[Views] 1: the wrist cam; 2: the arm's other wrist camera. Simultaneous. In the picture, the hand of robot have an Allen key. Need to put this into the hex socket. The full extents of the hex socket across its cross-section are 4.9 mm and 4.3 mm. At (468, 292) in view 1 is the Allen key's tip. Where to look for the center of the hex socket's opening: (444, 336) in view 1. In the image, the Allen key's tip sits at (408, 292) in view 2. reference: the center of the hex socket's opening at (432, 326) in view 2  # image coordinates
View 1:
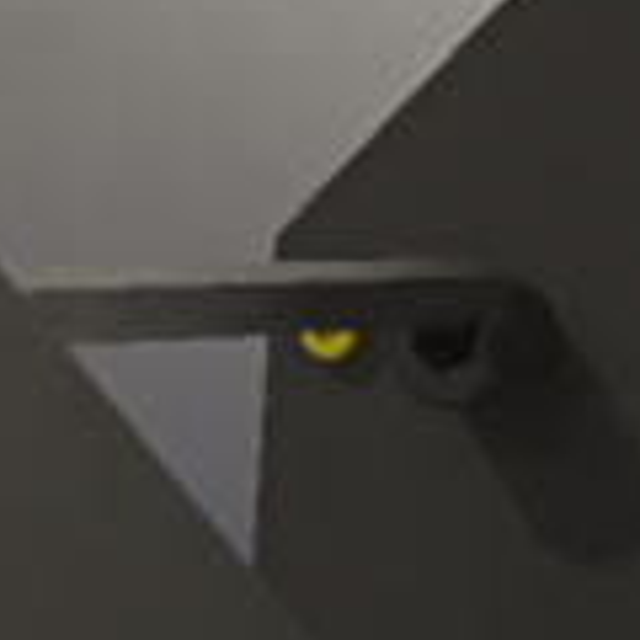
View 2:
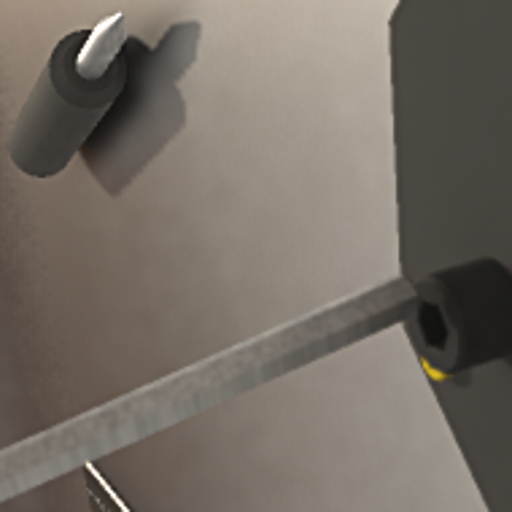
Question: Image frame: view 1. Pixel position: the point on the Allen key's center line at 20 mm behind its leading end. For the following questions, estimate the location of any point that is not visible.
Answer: (256, 299)

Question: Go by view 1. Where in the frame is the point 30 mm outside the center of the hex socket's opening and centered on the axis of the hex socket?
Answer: (164, 307)

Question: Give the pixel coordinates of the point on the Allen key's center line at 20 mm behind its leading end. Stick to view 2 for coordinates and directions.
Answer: (199, 386)

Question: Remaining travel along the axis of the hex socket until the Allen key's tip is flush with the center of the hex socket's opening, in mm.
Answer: 2.0 mm

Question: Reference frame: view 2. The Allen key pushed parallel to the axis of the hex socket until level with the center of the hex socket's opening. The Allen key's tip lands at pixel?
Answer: (429, 286)

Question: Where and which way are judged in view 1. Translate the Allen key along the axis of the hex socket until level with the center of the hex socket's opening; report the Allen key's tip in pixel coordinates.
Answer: (484, 294)

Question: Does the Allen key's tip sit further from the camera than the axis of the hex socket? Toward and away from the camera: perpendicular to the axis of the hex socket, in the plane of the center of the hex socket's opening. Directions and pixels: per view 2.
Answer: no

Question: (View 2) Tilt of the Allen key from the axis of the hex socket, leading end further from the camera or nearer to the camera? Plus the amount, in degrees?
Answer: 4 degrees nearer

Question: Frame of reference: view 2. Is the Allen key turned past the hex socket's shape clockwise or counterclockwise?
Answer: counterclockwise

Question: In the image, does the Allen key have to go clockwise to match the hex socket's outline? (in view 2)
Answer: Yes.
